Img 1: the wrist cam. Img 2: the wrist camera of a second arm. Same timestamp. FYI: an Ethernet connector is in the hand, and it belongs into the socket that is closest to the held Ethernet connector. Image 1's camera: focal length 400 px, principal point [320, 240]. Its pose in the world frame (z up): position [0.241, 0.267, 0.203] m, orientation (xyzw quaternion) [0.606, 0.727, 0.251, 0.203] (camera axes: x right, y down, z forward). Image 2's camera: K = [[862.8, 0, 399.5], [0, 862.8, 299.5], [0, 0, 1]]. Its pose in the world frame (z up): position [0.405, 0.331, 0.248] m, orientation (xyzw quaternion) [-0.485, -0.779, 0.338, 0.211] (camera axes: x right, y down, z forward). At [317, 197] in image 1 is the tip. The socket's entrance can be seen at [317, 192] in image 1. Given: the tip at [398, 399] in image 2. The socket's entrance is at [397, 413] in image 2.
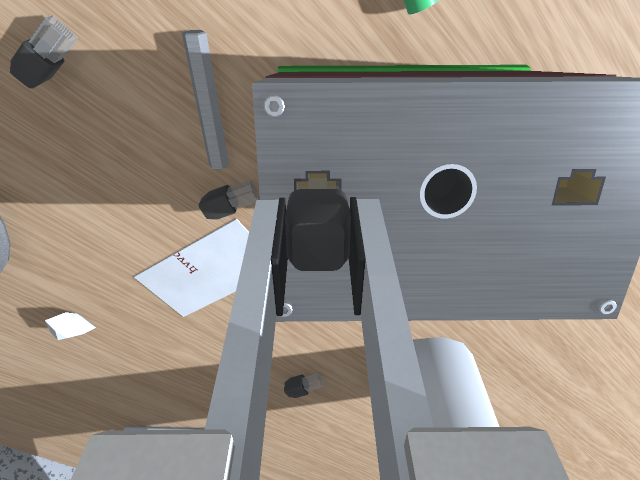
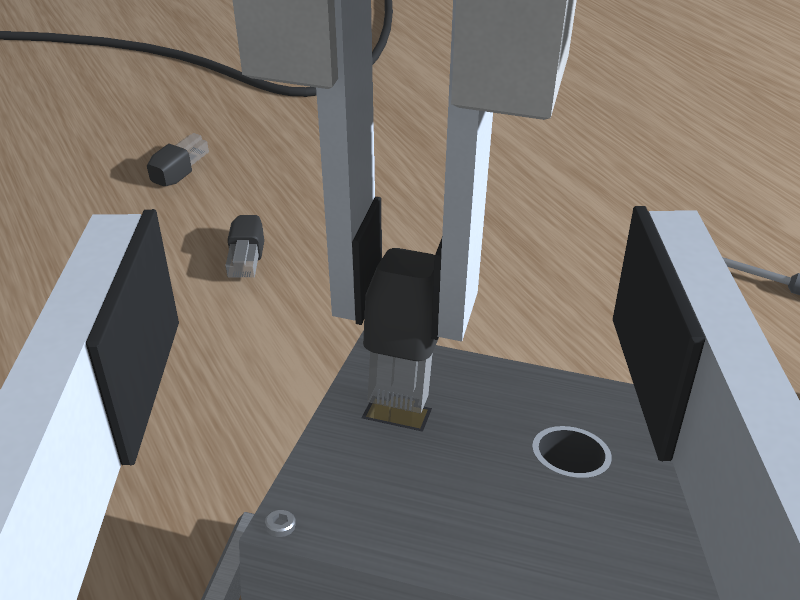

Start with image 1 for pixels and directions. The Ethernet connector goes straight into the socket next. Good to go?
Yes. It's lined up and straight, so guide it straight in.
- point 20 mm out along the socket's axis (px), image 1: [317, 218]
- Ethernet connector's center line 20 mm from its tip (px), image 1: [317, 224]
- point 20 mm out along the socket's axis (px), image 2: [403, 334]
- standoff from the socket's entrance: 3.7 mm
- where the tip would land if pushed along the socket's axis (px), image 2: [396, 413]
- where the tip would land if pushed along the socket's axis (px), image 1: [317, 193]
